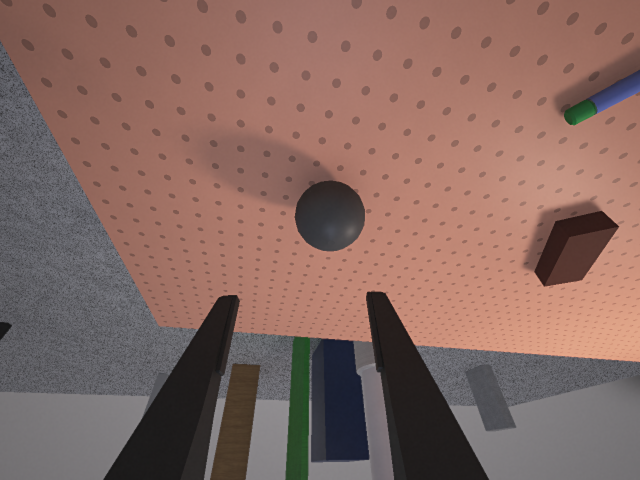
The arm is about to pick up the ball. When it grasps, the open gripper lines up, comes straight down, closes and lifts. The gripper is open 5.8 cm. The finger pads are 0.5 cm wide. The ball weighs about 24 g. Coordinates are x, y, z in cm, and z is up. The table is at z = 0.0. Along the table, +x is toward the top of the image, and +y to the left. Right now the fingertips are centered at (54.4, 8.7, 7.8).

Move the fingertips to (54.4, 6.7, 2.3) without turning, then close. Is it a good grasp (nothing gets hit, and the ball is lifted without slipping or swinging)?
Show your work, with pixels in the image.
Open fingertips: (290, 213) and (387, 210)
Their height above the table: 2.3 cm
Way in: clear.
The fingers overlap it by 2.0 cm from their tips.
Width at the pads: 4.1 cm
Once gripped, the pads press on it about 15° from head-on.
Weight: about 24 g
Center of mass: (329, 216), 0.5 cm horizontally from the middle of where it's gripped
The pads can hold that.
Answer: Yes
